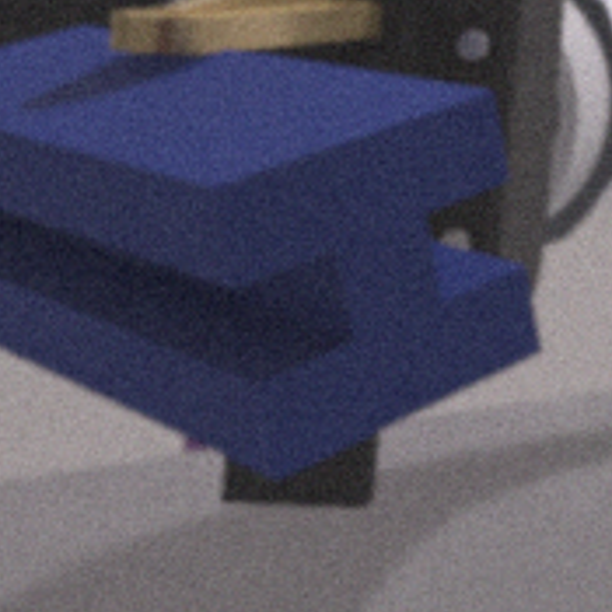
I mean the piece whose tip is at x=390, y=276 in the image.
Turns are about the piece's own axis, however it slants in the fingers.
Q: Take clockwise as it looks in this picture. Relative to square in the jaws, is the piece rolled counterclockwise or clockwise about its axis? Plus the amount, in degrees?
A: 17° counterclockwise

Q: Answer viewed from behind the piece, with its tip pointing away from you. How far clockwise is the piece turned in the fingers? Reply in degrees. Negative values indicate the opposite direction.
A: 17

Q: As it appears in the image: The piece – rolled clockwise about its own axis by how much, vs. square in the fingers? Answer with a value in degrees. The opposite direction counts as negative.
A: -17
